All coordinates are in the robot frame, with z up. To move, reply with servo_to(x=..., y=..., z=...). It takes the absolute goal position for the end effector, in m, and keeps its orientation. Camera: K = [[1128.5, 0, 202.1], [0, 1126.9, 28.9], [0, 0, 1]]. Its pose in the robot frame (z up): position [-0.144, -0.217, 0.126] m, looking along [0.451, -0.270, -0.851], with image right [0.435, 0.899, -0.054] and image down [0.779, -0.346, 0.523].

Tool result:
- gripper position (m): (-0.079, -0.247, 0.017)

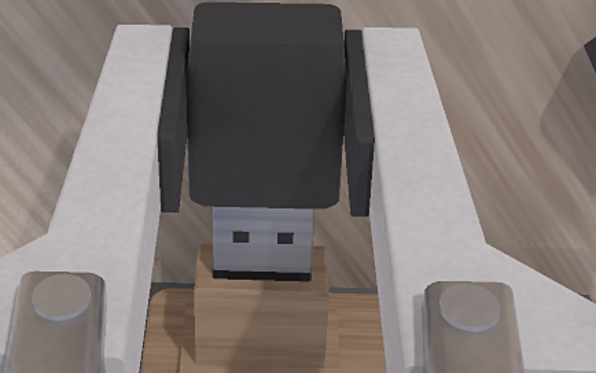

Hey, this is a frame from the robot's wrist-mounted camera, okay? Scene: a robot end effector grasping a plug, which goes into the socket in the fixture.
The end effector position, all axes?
(-0.079, -0.247, 0.017)
